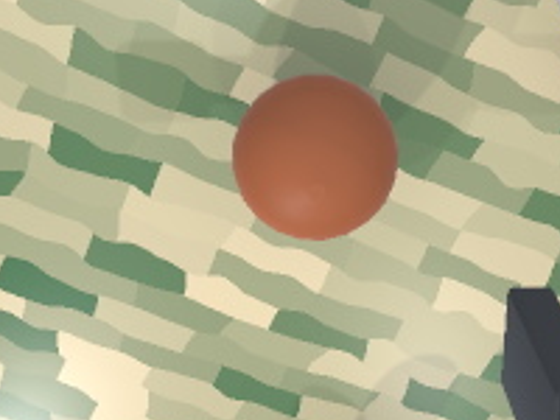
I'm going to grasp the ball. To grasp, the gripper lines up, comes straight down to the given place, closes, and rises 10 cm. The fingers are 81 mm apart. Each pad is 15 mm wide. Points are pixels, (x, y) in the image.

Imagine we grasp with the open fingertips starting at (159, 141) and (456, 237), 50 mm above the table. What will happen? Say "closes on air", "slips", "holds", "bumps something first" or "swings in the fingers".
closes on air
